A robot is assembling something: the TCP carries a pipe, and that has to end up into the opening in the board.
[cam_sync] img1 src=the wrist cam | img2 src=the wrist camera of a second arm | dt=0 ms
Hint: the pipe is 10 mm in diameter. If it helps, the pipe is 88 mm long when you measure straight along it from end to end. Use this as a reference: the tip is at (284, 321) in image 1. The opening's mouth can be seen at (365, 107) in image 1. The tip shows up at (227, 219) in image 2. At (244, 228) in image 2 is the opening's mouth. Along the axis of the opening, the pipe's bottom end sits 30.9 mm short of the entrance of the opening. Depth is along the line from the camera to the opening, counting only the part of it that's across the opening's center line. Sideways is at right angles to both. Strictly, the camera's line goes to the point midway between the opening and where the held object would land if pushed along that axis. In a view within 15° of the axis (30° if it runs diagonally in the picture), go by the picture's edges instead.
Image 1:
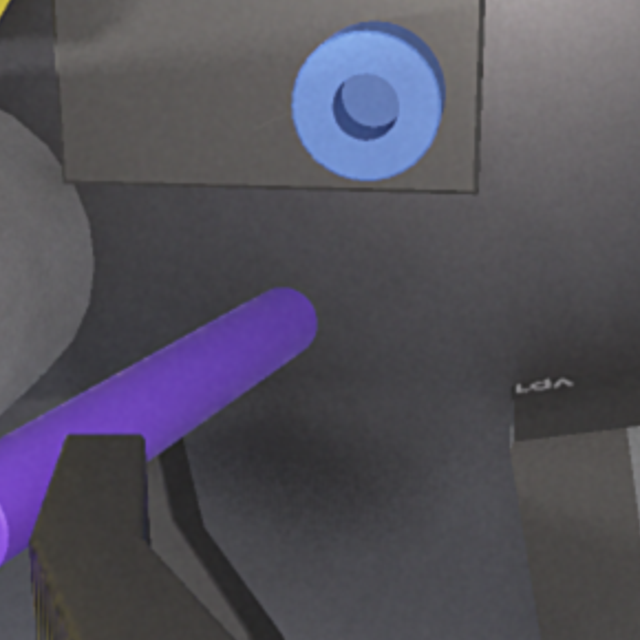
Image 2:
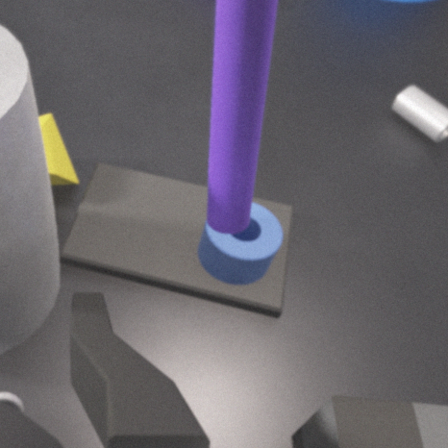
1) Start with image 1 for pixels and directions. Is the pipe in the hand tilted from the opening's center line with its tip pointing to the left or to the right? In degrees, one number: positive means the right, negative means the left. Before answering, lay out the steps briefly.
Tip at (284, 321)
50 mm back along its center line: (138, 413)
If it were straight, that would be at (213, 457)
The difference has a component of 75.9 px to the left
At about 8.8 px/mm, that's 75.9 / 8.8 = 8.6 mm
Its tail end leans asin(8.6 / 50) = 10° that way, so its tip points to the right
So: 10

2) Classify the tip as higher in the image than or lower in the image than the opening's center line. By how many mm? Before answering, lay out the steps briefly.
Tip at (284, 321), opening at (365, 107)
Gap along the axis ≈ 30.9 mm
Pushed straight in, it lands at (313, 264)
Its miss has a component of 158.9 px toward the bottom of the picture
Scale that way ≈ 6.13 px/mm
Offset = 158.9 / 6.13 = 25.9 mm
So: 25.9 mm lower

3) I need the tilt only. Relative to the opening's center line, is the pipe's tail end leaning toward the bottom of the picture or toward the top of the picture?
up

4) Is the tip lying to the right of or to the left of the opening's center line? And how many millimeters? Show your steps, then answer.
Tip at (284, 321), opening at (365, 107)
Gap along the axis ≈ 30.9 mm
Pushed straight in, it lands at (313, 264)
Its miss has a component of 51.2 px to the left
Scale that way ≈ 6.18 px/mm
Offset = 51.2 / 6.18 = 8.3 mm
So: 8.3 mm left
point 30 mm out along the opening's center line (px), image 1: (343, 142)
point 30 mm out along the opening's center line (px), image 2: (272, 156)
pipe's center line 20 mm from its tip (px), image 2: (233, 149)
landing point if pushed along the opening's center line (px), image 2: (203, 289)

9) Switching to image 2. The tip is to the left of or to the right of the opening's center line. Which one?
left

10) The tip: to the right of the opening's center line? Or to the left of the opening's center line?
left
